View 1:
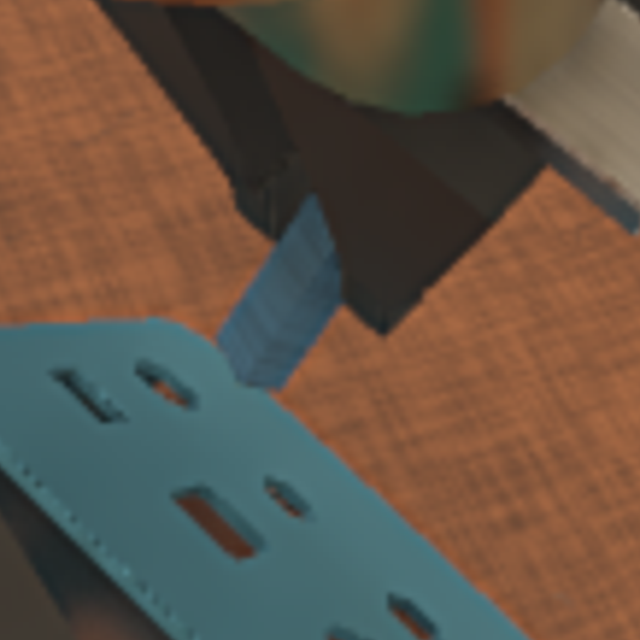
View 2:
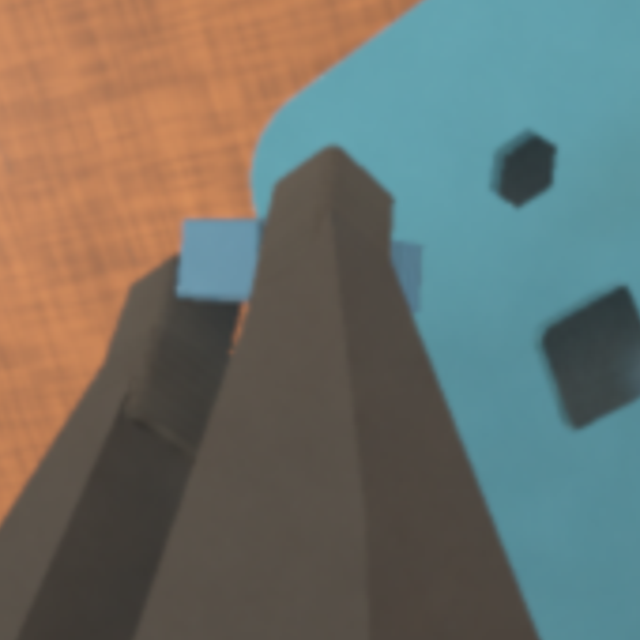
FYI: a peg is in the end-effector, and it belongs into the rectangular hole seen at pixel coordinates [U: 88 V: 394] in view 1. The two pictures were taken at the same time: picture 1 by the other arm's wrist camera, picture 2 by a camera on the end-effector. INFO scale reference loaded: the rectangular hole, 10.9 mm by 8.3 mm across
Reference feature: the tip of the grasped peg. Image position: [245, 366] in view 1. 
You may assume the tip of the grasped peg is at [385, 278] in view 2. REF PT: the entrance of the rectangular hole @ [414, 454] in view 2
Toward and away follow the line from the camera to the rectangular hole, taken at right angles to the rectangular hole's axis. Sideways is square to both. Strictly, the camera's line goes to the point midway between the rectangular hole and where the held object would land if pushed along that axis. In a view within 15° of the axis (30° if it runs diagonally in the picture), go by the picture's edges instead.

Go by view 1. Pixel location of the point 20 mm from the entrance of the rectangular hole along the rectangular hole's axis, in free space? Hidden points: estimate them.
[167, 285]

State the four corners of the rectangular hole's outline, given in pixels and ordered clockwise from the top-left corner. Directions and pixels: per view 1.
[48, 370], [76, 367], [127, 416], [101, 421]

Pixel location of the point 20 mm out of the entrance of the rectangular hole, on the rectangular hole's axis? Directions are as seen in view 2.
[303, 435]

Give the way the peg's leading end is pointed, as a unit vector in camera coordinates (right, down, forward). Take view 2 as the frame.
[0.50, 0.17, 0.85]

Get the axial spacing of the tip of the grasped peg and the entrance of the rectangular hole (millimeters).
14.3 mm

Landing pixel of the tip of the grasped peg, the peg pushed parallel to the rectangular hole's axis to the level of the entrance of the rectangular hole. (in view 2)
[456, 304]

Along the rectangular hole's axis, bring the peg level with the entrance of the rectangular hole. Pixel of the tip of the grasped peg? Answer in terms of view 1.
[189, 440]

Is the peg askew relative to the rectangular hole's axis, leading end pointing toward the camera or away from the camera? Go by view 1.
Away

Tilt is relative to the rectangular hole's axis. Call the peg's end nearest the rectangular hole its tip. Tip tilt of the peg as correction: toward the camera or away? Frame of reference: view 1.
As correction, the tip should be tilted 10° toward the camera.

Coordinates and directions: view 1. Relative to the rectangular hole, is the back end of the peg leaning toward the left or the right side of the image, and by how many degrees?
Toward the left side, 3 degrees

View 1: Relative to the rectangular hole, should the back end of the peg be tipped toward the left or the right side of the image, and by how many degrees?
Toward the right side, 3 degrees

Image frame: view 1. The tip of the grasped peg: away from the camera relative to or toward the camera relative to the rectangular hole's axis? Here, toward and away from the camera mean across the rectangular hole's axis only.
Away

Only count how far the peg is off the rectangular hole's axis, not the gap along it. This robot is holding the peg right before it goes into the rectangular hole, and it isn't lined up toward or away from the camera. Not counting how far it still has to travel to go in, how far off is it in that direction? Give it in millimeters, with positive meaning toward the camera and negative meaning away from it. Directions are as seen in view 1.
-10.3 mm

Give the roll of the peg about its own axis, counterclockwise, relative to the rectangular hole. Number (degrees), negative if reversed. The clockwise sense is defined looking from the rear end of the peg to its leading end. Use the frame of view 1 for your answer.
-29

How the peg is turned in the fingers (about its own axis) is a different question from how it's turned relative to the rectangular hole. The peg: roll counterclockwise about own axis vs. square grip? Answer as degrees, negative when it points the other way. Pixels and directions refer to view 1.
-29

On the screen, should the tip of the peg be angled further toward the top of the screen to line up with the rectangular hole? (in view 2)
No

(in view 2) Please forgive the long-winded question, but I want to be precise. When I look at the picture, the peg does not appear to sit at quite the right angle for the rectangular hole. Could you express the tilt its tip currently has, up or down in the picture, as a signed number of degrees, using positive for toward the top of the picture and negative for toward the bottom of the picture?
+8°
